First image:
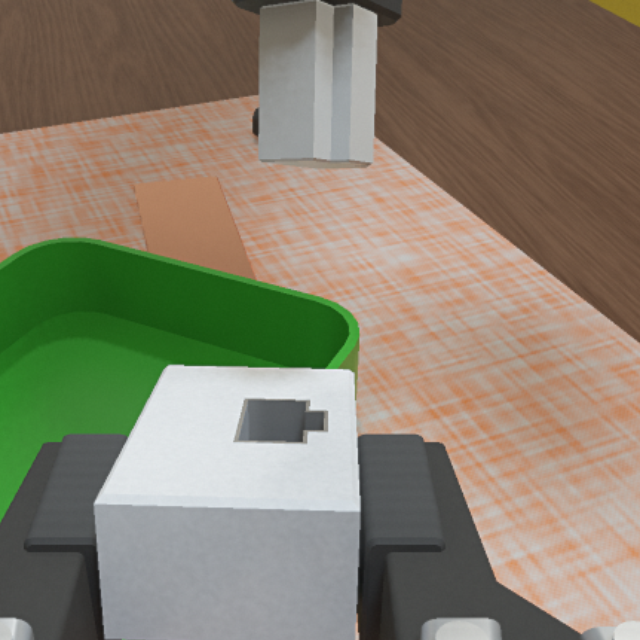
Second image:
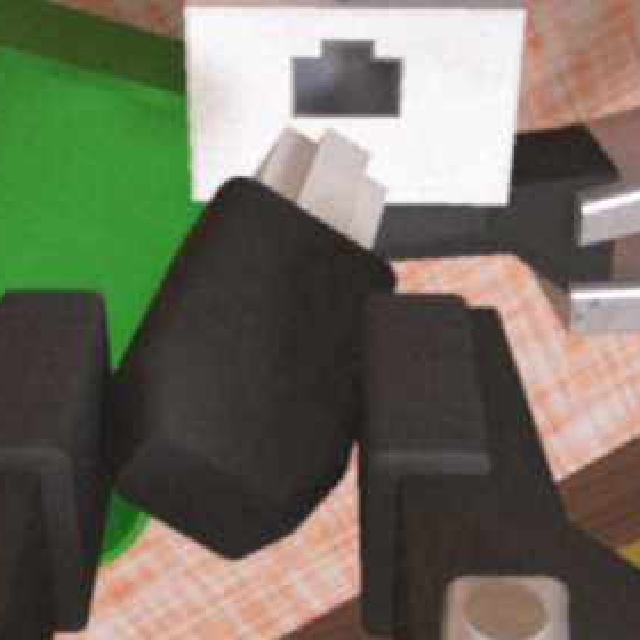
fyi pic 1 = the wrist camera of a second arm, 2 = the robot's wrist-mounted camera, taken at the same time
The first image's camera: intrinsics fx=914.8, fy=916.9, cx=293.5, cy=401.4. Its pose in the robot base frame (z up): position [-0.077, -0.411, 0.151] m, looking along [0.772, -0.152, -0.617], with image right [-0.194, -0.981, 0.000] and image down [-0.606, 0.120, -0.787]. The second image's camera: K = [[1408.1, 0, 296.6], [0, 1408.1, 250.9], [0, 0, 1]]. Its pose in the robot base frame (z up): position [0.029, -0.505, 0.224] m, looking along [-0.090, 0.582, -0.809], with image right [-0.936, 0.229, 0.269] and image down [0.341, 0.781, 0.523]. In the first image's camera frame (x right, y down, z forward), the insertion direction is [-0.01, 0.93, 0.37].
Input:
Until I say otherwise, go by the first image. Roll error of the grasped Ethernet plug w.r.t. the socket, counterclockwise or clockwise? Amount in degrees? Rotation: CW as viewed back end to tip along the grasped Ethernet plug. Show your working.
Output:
Across its tip, its midline runs from [281, 166] to [352, 164]
Matched to the socket, that would run from [274, 164] to [357, 165]
So it's rolled about 31° clockwise
Final answer: 31° clockwise
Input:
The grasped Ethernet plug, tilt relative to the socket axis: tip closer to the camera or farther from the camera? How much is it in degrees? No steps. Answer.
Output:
11° closer
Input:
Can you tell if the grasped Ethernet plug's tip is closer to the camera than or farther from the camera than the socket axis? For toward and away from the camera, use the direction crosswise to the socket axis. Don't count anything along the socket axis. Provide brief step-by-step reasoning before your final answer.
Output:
The first image: tip at [315, 165], socket at [274, 420]
The second image: tip at [321, 178], socket at [346, 87]
Let g be the gap along the axis, d the offset away from the first image's camera, and s the offset to the right in the first image
s ≈ 4.3 mm
In the first image it looks 26.9 mm out along the axis: 0.92 g + 0.39 d - 0.01 s = 26.9
In the second image it looks -2.8 mm across the axis (right is positive): -1.0 d + 0.01 s = -2.8
Solving: g = 28.1 mm, d = 2.8 mm
Final answer: farther
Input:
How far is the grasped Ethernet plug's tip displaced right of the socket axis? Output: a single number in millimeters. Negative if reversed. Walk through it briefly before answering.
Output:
Tip at [315, 165], socket at [274, 420]
Gap along the axis ≈ 28.0 mm
Pushed straight in, it lands at [311, 411]
Its miss has a component of 37.5 px right
Scale that way ≈ 8.66 px/mm
Offset = 37.5 / 8.66 = 4.3 mm
Final answer: 4.3
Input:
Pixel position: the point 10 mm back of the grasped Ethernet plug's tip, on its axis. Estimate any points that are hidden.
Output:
[317, 65]
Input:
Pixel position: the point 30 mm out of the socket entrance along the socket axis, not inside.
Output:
[274, 148]
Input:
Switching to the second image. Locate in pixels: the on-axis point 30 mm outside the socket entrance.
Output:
[351, 226]
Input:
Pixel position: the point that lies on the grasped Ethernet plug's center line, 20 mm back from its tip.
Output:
[276, 294]
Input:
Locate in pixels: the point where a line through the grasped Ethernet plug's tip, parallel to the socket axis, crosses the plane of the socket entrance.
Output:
[321, 54]
